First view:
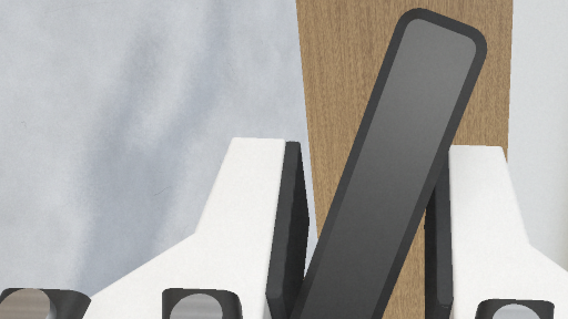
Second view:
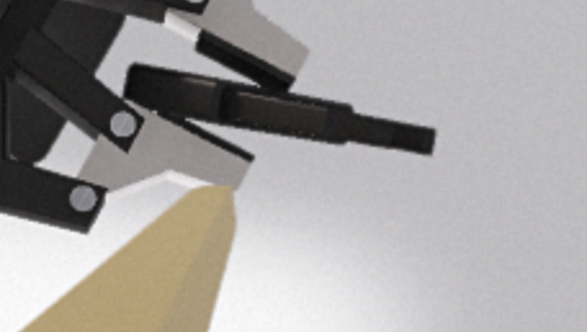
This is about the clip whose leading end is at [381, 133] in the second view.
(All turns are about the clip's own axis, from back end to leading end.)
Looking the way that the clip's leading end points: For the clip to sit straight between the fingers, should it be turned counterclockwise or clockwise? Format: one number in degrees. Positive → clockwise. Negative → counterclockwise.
-19
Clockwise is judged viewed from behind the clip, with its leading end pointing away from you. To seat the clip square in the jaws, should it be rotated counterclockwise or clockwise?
counterclockwise
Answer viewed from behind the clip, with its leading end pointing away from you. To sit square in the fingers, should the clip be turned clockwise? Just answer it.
no
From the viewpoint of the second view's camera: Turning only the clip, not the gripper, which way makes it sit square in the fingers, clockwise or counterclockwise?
clockwise
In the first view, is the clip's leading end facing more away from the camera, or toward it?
away
